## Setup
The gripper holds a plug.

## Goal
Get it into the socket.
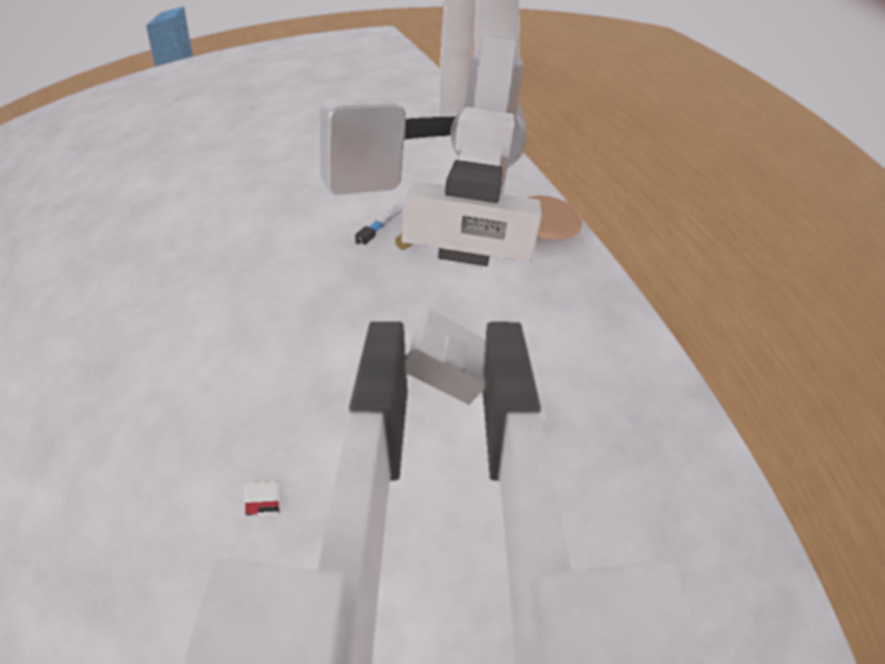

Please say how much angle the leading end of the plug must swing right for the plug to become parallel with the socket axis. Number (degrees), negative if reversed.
1.1

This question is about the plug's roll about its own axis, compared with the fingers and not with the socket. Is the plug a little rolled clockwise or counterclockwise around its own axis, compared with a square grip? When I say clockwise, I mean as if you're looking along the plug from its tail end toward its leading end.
Clockwise

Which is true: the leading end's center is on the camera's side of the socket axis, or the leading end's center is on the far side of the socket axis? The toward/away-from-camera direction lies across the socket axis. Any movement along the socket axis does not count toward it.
Camera's side

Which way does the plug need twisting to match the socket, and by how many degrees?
Counterclockwise, 24.0°

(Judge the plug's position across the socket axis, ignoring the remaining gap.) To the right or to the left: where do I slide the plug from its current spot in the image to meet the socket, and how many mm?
To the right, 3.4 mm

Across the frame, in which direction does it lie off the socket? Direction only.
left

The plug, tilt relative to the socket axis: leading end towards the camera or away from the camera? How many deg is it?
0.1 deg away
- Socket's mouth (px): [483, 227]
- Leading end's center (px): [451, 333]
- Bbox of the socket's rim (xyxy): [459, 214, 507, 240]
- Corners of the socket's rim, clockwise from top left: [462, 214], [507, 222], [504, 240], [459, 233]
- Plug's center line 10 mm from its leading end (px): [446, 362]
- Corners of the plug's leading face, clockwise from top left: [428, 307], [487, 339], [472, 357], [414, 327]
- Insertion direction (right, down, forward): [0.14, -0.58, 0.80]
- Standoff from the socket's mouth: 62.8 mm
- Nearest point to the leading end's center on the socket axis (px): [465, 339]
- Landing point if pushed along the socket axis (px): [474, 223]
